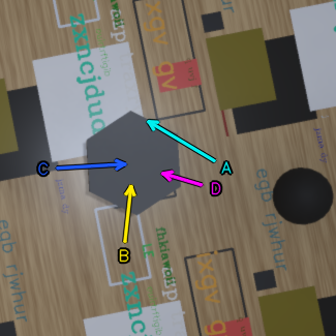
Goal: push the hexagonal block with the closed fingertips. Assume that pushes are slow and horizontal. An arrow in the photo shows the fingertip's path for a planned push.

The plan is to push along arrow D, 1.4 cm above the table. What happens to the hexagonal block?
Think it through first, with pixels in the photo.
The push goes from (201, 184) to (163, 173).
In the photo, it goes mostly left.
The center of mass is at (132, 163).
The push's line passes through the center of mass.
Pushing left, through the center of mass, slides it with almost no turn.
Answer: It slides along with almost no turn.
